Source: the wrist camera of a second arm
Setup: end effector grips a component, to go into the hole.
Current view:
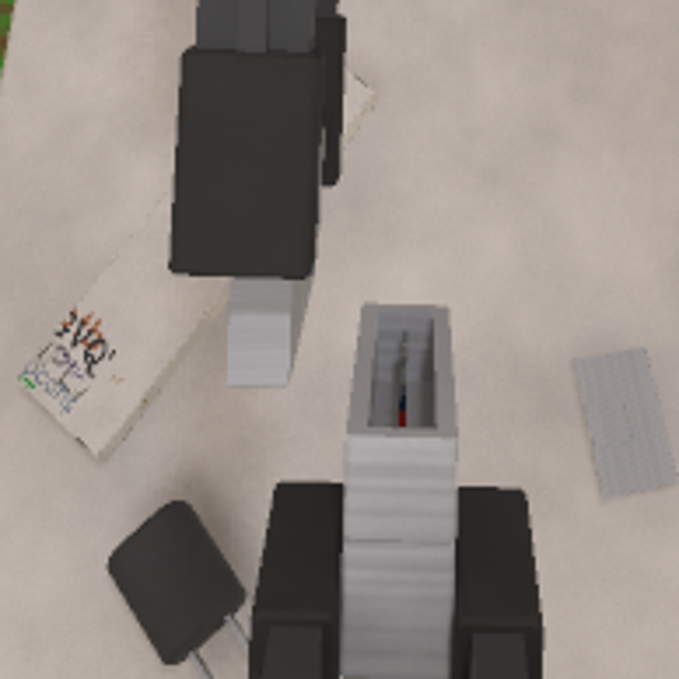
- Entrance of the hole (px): [404, 362]
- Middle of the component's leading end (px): [275, 324]
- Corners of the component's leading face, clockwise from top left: [265, 272], [315, 274], [289, 388], [226, 387]
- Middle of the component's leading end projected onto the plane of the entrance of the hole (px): [274, 349]
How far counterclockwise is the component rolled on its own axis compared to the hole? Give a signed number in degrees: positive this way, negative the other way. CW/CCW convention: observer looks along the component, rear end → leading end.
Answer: 0
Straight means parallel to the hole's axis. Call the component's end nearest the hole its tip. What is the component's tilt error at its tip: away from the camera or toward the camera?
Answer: The tip is off by 2° away from the camera.
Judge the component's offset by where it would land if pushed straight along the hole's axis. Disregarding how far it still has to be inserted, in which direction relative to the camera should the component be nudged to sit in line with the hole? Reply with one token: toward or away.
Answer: toward
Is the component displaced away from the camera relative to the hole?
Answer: Yes
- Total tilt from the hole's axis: 2°
